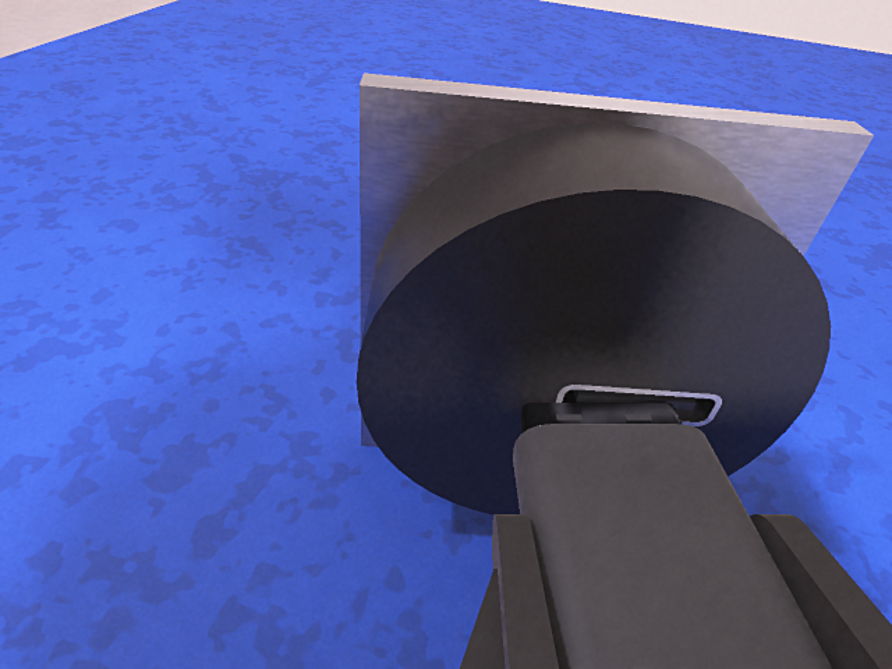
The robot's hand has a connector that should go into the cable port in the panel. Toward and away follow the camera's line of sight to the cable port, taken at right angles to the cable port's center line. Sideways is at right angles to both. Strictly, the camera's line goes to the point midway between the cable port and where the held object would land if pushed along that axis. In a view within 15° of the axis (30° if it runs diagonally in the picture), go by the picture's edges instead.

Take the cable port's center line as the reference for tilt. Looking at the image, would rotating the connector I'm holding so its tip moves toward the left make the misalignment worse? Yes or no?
Yes
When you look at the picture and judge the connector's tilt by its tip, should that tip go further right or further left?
The tip should go further right.
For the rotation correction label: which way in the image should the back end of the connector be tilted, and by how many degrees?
Left, 3°
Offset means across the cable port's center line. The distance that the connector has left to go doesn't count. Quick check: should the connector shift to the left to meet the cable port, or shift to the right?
It should shift to the right.
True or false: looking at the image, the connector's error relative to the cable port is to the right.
False
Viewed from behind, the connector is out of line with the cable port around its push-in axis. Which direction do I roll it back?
Clockwise
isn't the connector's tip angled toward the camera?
no
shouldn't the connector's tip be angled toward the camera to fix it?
yes
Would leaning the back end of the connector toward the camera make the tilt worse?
Yes
